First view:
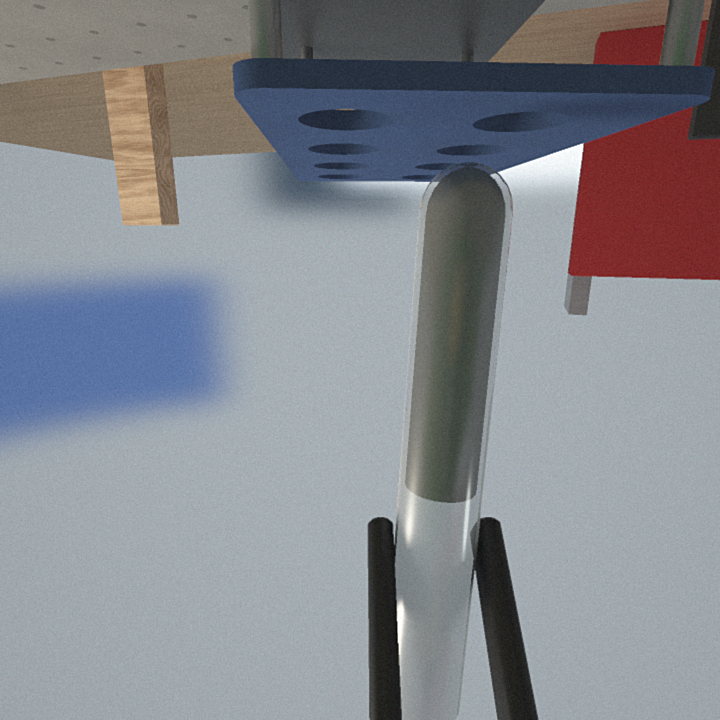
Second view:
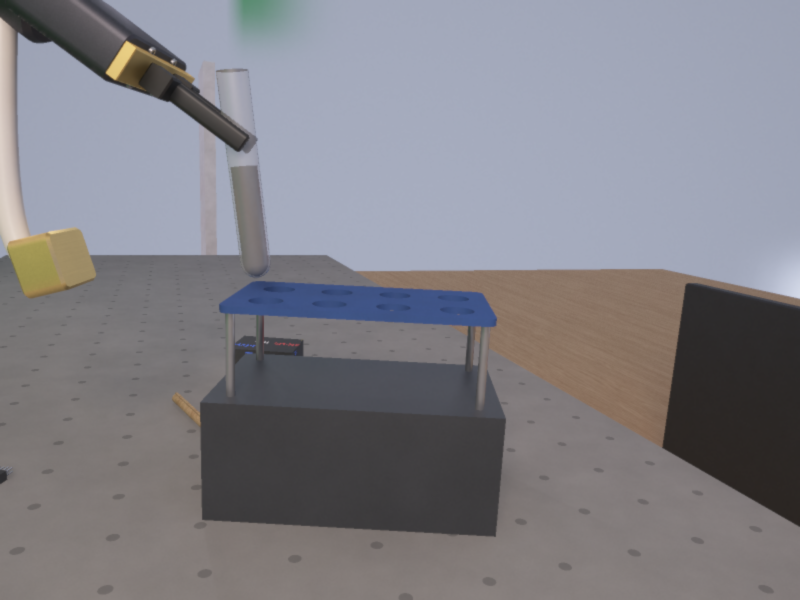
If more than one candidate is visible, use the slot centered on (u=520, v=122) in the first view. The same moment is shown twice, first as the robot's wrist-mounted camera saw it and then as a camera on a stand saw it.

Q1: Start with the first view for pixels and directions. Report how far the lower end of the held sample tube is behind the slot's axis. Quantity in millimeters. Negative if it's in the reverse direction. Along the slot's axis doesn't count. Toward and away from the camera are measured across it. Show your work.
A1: The first view: leading end at (469, 164), slot at (520, 122)
The second view: leading end at (257, 277), slot at (279, 289)
Let g be the gap along the axis, d the offset away from the first view's camera, and s the offset to the right in the first view
s ≈ -8.9 mm
In the first view it looks 6.4 mm out along the axis: 0.98 g + 0.18 d + 0.01 s = 6.4
In the second view it looks -12.6 mm across the axis (right is positive): 0.99 d - 0.11 s = -12.6
Solving: g = 9.1 mm, d = -13.7 mm
So: -13.7

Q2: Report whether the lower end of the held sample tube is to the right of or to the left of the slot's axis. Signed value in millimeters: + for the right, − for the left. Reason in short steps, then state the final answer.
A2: Leading end at (469, 164), slot at (520, 122)
Gap along the axis ≈ 9.1 mm
Pushed straight in, it lands at (472, 109)
Its miss has a component of 48.8 px to the left
Scale that way ≈ 5.46 px/mm
Offset = 48.8 / 5.46 = 8.9 mm
So: -8.9

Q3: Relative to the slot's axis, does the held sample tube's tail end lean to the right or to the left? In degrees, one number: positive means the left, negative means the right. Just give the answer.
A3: 1

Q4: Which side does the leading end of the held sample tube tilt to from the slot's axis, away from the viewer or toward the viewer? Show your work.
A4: If it were straight, the held sample tube would be seen about 83° from end-on
It's seen about 76° from end-on
Its tail end leans 83 - 76 = 7° toward the viewer, so its leading end points away from the viewer
So: Away
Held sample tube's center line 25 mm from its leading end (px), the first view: (457, 300)
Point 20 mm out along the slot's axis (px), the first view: (511, 225)
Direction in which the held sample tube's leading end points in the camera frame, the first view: [0.06, -0.98, -0.17]
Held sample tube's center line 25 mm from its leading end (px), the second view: (252, 234)
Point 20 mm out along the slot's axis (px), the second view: (279, 256)
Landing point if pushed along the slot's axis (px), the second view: (257, 292)

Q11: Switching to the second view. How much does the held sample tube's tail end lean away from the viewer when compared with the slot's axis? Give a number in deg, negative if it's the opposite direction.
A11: -2

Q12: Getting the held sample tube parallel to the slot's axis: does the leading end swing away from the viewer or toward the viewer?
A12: Toward
